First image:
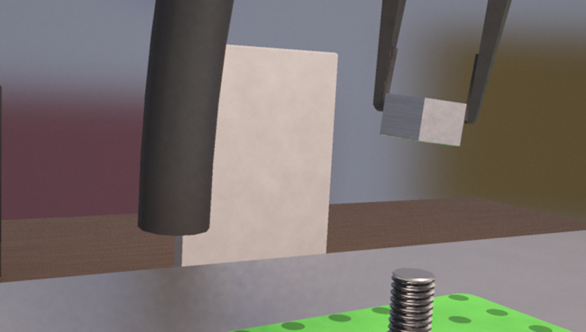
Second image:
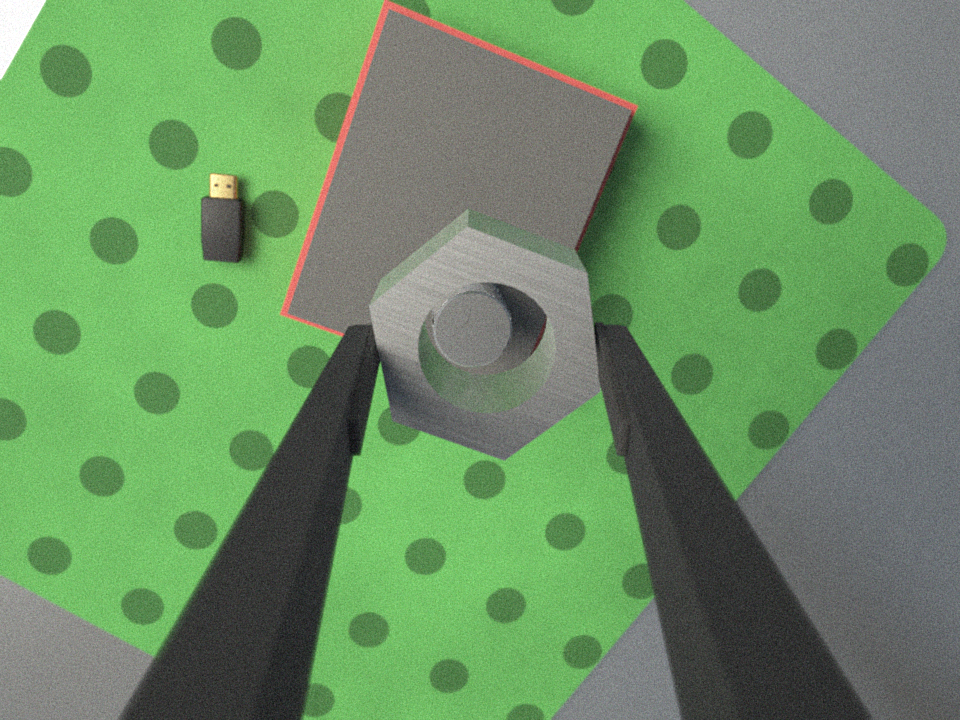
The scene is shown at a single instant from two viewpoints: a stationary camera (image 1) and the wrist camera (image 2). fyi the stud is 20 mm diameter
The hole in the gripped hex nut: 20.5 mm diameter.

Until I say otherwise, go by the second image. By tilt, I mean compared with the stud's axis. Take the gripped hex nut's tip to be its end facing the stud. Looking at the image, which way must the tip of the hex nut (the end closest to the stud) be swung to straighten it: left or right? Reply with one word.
left
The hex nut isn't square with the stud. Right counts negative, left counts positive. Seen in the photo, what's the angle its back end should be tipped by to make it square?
-4°
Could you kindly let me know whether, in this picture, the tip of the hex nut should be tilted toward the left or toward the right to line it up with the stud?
The tip should be tilted toward the left.
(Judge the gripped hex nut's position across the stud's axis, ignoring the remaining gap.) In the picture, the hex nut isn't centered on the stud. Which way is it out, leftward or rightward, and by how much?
Leftward, 1.5 mm
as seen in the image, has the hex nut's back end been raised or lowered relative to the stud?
it's been lowered.
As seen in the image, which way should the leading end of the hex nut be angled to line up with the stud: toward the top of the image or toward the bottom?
bottom
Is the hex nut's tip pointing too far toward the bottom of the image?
No
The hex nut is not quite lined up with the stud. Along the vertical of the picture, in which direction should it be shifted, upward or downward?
Downward
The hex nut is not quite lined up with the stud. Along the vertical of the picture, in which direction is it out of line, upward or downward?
Upward
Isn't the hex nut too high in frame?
Yes
